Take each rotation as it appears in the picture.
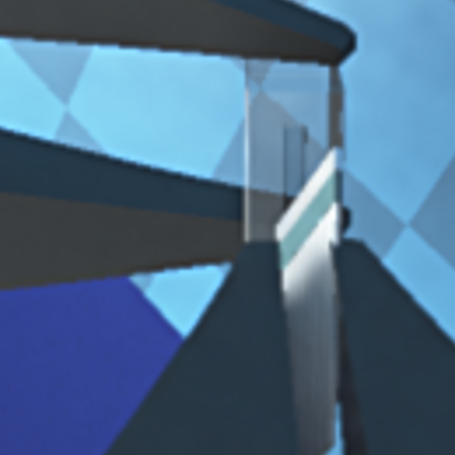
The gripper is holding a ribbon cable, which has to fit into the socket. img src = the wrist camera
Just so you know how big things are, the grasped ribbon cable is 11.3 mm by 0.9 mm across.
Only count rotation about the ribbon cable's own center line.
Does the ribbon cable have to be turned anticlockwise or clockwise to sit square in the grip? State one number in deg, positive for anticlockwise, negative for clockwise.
+30
